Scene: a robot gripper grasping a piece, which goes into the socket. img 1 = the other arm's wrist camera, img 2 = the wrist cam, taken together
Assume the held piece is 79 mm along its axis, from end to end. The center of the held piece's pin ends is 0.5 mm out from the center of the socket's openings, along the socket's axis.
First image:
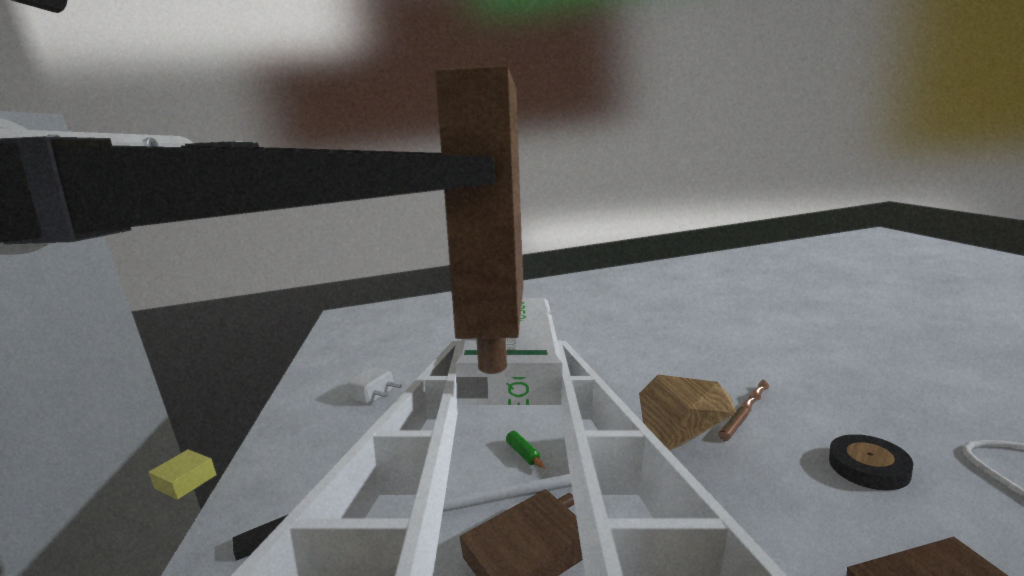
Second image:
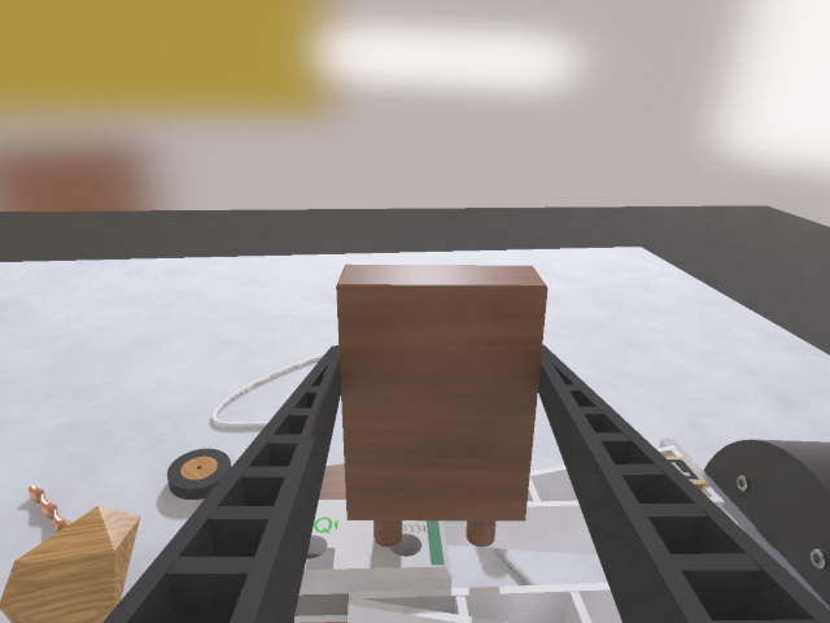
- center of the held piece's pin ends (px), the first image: (496, 350)
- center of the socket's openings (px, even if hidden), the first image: (492, 327)
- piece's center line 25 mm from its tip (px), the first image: (492, 272)
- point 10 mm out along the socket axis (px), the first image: (491, 300)
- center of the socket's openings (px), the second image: (358, 545)
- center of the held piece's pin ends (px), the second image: (434, 537)
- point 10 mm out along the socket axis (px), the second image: (358, 516)
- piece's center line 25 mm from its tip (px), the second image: (436, 464)
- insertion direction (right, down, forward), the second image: [-0.03, 0.95, 0.32]
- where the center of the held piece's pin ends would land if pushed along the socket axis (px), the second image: (434, 539)
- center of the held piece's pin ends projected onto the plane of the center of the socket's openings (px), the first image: (496, 352)
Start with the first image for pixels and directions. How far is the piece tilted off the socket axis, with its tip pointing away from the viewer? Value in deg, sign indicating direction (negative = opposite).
-1
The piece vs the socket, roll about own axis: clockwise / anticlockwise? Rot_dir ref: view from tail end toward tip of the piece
clockwise
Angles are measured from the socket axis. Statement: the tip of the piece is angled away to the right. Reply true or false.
true
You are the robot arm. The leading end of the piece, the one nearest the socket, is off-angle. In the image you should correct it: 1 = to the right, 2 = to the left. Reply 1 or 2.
2
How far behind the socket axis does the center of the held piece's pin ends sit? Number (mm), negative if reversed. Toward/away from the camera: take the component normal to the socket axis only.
-21
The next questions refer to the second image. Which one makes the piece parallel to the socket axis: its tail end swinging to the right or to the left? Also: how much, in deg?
right, 1 deg
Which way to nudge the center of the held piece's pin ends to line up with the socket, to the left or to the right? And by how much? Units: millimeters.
left, 21 mm
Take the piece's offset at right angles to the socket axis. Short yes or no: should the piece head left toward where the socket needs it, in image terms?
Yes
